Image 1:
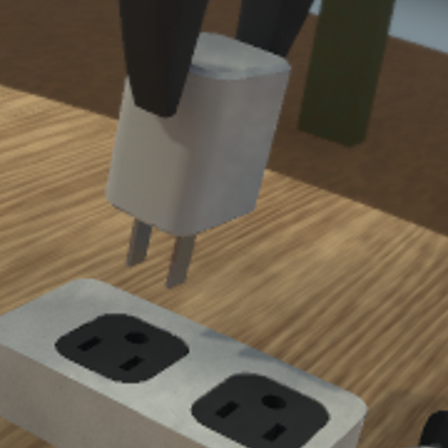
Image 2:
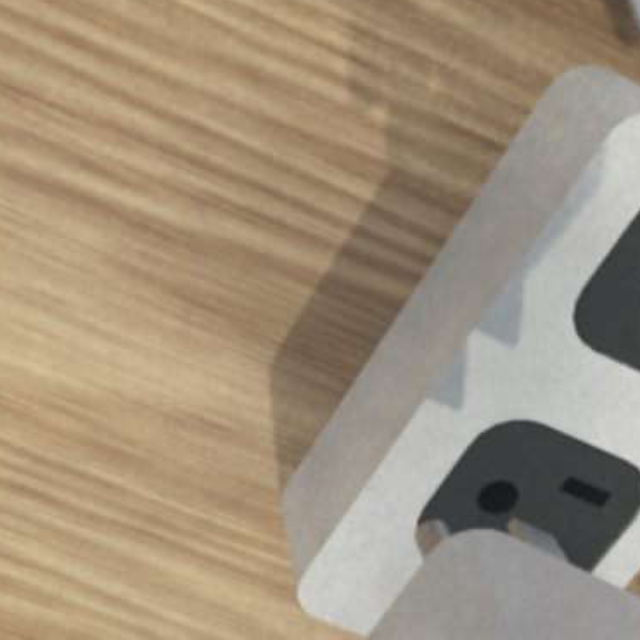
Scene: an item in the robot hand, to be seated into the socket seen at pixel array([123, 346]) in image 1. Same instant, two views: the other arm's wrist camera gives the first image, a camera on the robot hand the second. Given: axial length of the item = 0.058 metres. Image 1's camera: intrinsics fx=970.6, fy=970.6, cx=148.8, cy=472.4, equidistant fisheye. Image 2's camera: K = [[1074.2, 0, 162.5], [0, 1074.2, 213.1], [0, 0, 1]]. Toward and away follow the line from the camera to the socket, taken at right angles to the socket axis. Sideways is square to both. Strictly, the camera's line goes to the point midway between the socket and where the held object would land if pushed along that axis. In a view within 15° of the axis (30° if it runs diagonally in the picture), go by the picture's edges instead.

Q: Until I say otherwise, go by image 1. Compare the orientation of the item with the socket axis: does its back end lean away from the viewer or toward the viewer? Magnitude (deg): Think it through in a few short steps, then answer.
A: If it were straight, the item would be seen about 65° from end-on
It's seen about 63° from end-on
Its back end leans 65 - 63 = 2° toward the viewer, so its tip points away from the viewer
Answer: toward, 2°
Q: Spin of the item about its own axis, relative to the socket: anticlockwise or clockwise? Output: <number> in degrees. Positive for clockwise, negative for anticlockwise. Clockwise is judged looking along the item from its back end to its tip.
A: 3
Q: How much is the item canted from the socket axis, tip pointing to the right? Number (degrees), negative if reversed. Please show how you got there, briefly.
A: Tip at (167, 269)
50 mm back along its center line: (208, 81)
If it were straight, that would be at (195, 78)
The difference has a component of 12.9 px to the right
At about 4.38 px/mm, that's 12.9 / 4.38 = 2.9 mm
Its back end leans asin(2.9 / 50) = 3° that way, so its tip points to the left
Answer: -3
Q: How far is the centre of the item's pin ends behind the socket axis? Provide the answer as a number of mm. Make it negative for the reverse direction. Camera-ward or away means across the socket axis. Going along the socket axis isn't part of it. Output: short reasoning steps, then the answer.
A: Image 1: tip at (167, 269), socket at (123, 346)
Image 2: tip at (468, 550), socket at (531, 511)
Let g be the gap along the axis, d the offset away from image 1's camera, and s the offset to the right in image 1
s ≈ 8.2 mm
In image 1 it looks 20.6 mm out along the axis: 0.86 g + 0.5 d - 0.01 s = 20.6
In image 2 it looks -9.4 mm across the axis (right is positive): -0.92 d + 0.4 s = -9.4
Solving: g = 16.0 mm, d = 13.8 mm
Answer: 13.8
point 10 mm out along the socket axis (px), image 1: (127, 310)
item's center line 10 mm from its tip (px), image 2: (494, 603)
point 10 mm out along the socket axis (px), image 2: (555, 559)
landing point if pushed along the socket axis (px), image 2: (437, 474)
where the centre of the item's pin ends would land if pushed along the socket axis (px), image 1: (158, 324)
